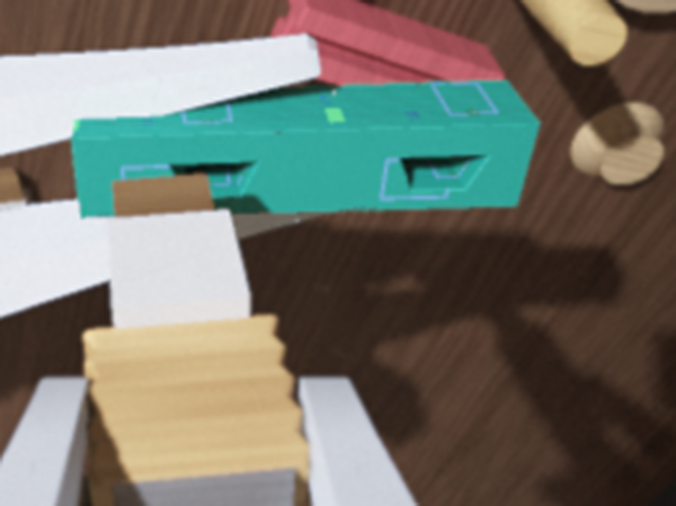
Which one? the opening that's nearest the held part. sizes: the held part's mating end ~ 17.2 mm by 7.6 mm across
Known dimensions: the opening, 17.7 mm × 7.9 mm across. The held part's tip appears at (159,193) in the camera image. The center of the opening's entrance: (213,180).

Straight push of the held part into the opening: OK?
No. Swing the held part's tail end 4° to the left and 4° nearer to the camera, pivoting on its tip. Move the held part 10.5 mm to the right and 7.2 mm further from the camera. Then slide it straight in.

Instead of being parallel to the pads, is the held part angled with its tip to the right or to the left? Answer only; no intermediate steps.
left

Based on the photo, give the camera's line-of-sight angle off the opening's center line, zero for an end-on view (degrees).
33°

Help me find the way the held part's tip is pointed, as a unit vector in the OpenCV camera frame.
[-0.08, -0.65, 0.76]

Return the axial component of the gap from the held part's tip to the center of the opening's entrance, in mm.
14.2 mm

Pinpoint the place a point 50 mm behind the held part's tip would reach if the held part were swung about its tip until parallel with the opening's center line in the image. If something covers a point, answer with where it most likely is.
(163,393)

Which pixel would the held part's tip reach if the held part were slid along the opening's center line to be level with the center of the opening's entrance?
(159,153)
